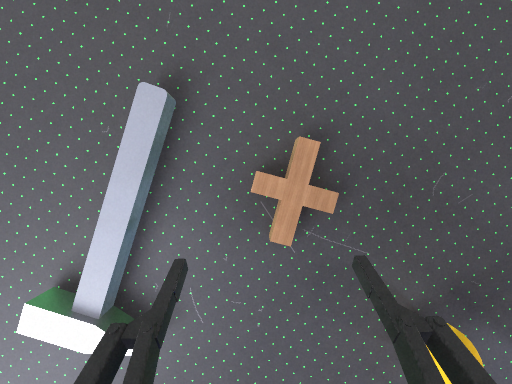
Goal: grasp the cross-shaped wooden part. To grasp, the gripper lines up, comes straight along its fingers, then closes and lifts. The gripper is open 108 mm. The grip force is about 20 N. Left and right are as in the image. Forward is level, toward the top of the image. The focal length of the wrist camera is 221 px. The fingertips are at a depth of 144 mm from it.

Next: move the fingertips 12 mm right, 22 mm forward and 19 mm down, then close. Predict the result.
It's held firmly, and lifts cleanly.

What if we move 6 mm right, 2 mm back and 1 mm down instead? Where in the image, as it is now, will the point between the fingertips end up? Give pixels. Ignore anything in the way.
(278, 264)

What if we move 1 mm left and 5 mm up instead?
(270, 265)

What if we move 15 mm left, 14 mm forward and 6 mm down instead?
(247, 239)

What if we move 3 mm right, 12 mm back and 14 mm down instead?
(273, 271)

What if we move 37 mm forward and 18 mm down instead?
(268, 203)

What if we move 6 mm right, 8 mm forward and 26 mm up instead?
(285, 266)

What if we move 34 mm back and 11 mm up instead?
(271, 322)
